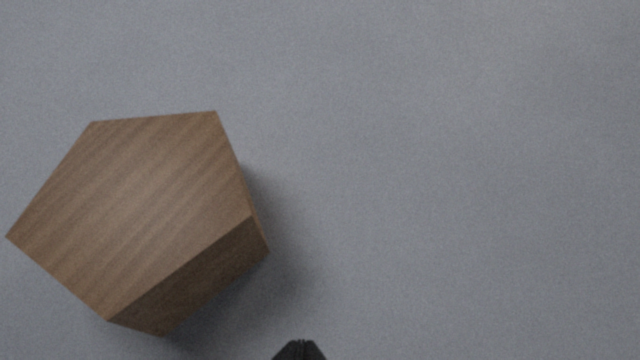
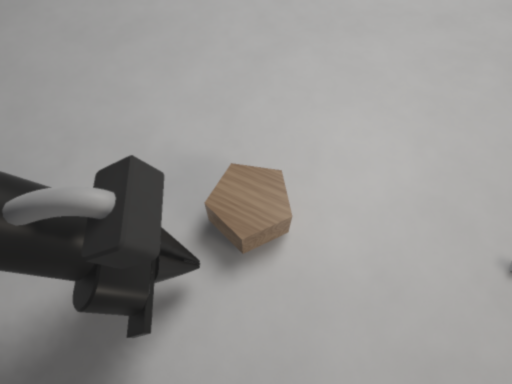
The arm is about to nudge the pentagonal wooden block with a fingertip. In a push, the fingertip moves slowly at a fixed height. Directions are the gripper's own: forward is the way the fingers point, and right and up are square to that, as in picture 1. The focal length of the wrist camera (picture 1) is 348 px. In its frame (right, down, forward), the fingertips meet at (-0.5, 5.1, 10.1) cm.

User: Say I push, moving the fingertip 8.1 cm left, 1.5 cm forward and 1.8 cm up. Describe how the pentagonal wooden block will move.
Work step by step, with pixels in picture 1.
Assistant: The push goes from (302, 355) to (59, 281).
In picture 1, it goes mostly left.
The center of mass is at (159, 213). Projected to the push's height, it's at (151, 205).
The push's line passes below the center of mass.
Pushing left, below the center of mass, turns it clockwise.
Answer: It slides, and turns clockwise by about 35° (seen from above).

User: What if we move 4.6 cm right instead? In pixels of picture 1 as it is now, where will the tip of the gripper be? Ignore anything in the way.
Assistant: (464, 352)

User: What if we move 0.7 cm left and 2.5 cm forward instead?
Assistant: (286, 309)
